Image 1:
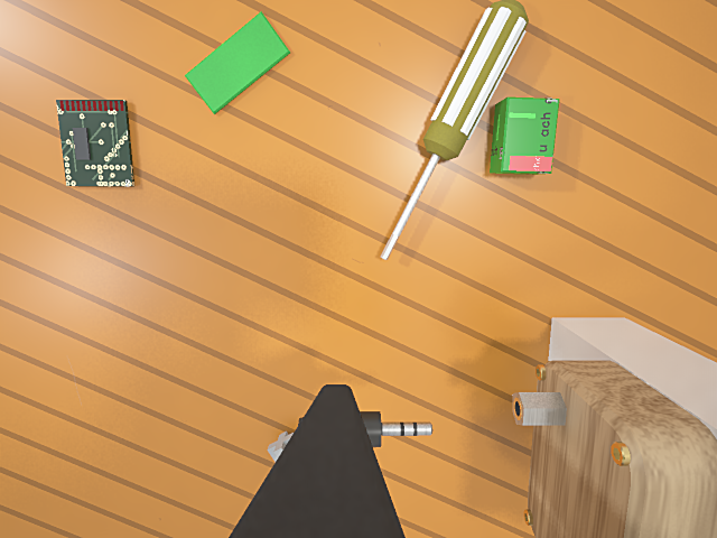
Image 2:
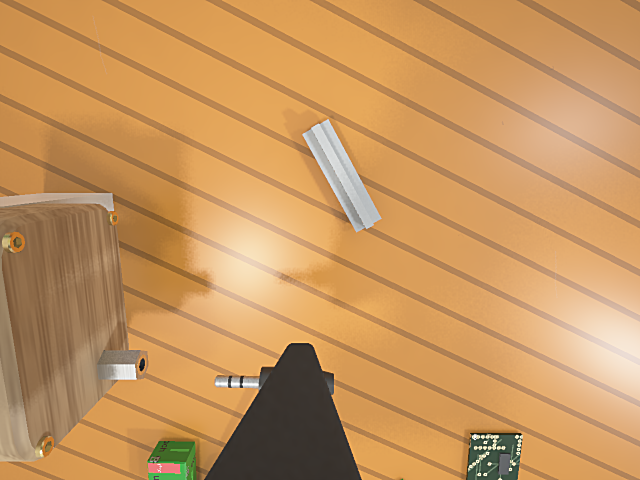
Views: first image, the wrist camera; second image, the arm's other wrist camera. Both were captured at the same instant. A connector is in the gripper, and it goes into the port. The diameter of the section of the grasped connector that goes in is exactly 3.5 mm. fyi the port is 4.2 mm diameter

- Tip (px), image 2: (215, 381)
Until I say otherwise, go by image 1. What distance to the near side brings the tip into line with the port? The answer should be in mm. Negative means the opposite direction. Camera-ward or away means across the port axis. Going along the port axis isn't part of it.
-9
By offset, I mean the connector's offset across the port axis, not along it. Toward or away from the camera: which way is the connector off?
Toward the camera
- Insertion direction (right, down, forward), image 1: [1.00, 0.00, 0.00]
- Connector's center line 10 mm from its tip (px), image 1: (395, 428)
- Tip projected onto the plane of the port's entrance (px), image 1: (531, 428)
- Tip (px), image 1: (431, 428)
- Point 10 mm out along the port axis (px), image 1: (483, 408)
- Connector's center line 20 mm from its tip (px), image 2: (281, 382)
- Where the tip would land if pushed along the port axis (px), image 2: (126, 381)
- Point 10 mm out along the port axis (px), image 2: (172, 364)
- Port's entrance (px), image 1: (517, 408)
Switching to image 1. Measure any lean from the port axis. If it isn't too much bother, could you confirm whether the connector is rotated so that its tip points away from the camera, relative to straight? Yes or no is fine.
Yes
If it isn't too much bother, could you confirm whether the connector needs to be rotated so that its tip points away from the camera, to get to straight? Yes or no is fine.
No
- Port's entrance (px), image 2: (142, 364)
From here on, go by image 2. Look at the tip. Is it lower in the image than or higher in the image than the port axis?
Lower
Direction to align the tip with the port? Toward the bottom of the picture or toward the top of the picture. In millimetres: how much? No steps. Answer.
5 mm up
